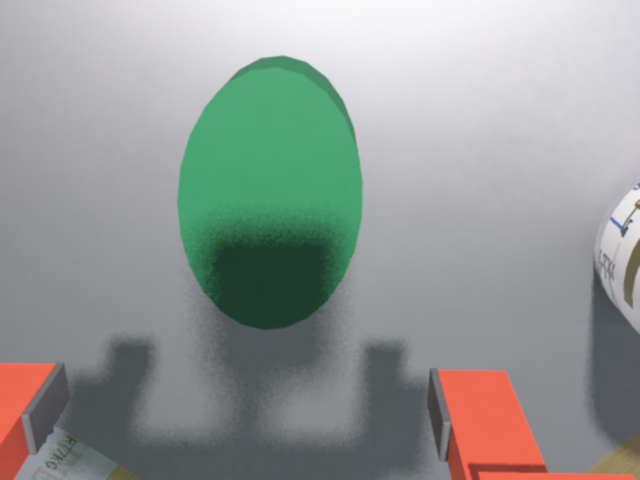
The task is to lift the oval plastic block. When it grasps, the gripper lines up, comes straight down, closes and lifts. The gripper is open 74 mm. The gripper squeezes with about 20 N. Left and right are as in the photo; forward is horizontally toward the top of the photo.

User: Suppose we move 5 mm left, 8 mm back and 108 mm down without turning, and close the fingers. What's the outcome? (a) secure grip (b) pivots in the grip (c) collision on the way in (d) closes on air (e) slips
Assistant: a

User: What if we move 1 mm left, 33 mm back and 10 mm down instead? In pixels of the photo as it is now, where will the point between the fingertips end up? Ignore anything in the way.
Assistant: [255, 473]

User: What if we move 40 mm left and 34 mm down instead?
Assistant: [107, 301]

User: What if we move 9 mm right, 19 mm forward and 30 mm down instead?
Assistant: [297, 241]
